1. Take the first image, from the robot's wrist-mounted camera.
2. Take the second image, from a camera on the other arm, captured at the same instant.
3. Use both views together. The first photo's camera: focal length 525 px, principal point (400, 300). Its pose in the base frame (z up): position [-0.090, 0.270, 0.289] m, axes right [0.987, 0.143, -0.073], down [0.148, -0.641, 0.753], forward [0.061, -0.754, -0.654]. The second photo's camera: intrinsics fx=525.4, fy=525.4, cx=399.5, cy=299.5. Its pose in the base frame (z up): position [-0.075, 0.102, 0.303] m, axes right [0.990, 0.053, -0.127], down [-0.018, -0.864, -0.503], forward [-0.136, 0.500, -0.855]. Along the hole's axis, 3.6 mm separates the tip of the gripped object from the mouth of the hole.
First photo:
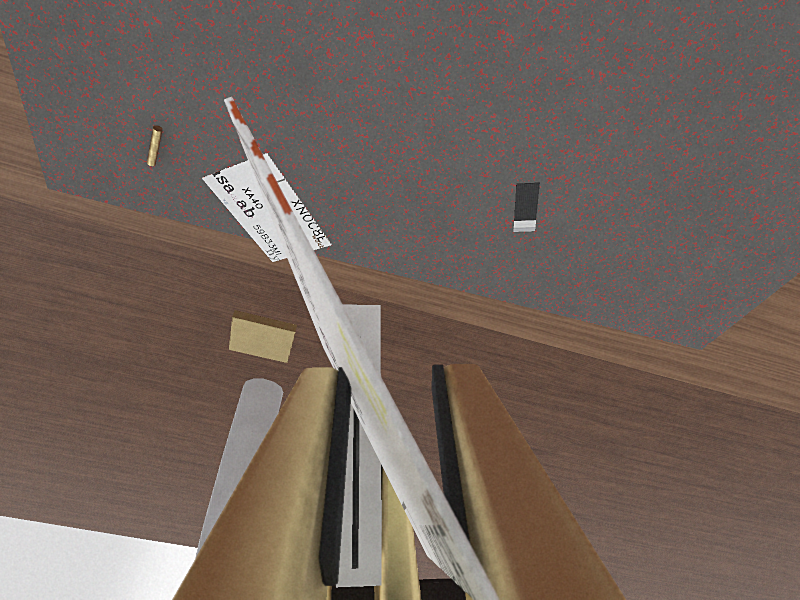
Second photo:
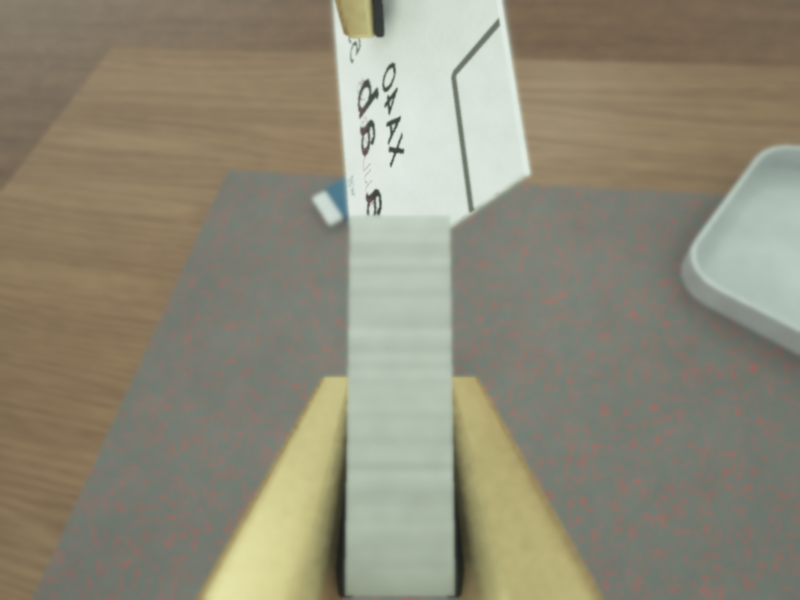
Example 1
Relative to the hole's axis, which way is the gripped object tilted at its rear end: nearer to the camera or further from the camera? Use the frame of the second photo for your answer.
further
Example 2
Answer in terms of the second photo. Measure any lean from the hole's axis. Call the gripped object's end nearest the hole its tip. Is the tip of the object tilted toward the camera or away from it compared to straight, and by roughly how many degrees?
Toward the camera, 6°
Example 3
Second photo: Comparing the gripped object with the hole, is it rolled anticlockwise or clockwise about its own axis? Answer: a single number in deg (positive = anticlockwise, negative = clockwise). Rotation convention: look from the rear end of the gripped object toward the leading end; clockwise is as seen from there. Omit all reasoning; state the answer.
27
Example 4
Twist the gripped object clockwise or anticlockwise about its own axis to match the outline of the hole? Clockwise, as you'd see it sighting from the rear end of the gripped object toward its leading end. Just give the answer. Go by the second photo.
clockwise
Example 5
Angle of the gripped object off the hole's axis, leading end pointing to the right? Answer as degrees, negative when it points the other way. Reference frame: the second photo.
5
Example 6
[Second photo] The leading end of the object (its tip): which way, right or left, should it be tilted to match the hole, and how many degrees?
Left, 5°
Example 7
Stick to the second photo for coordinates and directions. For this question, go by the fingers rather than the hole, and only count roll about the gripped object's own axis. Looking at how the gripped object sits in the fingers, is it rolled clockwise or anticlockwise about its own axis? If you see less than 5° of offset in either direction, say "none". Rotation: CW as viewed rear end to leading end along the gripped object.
anticlockwise
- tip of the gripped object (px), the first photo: (373, 443)
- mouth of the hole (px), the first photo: (356, 444)
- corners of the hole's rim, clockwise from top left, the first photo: (354, 338), (360, 339), (358, 564), (351, 564)
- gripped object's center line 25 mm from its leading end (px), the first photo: (368, 425)
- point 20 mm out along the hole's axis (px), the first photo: (358, 441)
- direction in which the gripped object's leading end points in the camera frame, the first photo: [-0.01, 0.39, 0.92]
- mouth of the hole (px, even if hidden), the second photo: (394, 271)
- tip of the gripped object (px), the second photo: (419, 249)
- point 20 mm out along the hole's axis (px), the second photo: (394, 153)
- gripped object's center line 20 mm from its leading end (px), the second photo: (407, 139)
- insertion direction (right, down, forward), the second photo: [0.00, 0.99, -0.13]
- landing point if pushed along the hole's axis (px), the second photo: (419, 271)
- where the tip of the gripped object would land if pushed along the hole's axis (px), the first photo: (372, 444)
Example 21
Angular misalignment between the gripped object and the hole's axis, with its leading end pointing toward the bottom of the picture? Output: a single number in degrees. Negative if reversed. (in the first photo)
6
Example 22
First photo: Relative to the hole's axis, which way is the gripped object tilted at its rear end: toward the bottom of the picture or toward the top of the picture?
up
